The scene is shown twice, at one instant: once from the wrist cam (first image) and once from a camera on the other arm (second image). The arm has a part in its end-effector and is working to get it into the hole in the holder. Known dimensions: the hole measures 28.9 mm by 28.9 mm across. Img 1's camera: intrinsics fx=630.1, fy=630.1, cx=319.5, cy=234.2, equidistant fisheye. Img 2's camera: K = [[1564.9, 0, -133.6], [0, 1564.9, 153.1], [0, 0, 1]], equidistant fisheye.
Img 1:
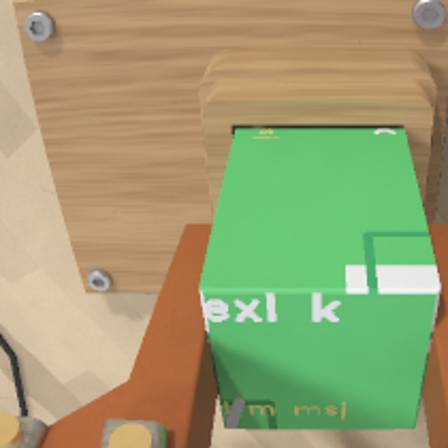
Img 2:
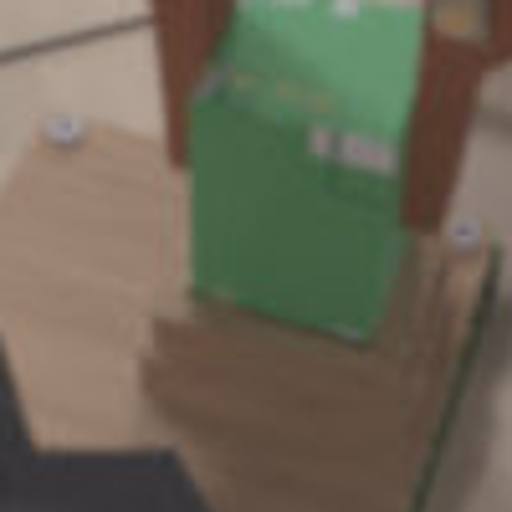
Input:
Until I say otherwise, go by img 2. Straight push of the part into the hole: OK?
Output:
Yes. It's lined up and straight, so push it straight in.

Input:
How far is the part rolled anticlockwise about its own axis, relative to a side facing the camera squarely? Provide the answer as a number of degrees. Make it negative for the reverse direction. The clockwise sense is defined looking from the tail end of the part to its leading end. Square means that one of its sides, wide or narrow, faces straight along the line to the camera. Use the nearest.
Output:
-14

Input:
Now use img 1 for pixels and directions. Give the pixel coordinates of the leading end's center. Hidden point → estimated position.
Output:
(320, 197)

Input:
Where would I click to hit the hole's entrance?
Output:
(318, 196)

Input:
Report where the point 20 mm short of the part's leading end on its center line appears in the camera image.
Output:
(320, 270)

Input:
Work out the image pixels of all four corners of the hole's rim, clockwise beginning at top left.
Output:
(231, 125), (404, 124), (393, 258), (243, 259)

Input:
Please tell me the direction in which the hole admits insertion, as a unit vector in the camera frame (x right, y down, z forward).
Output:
[-0.01, -0.61, 0.80]

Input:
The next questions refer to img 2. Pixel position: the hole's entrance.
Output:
(306, 253)

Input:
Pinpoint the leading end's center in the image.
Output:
(308, 252)

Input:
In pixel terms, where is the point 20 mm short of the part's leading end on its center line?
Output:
(315, 159)

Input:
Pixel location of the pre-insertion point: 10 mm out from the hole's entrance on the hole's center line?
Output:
(310, 208)

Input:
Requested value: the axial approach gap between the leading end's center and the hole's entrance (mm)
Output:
0

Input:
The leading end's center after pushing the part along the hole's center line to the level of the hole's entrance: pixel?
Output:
(308, 253)

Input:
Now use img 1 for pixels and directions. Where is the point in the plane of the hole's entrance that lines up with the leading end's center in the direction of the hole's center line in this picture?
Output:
(319, 196)
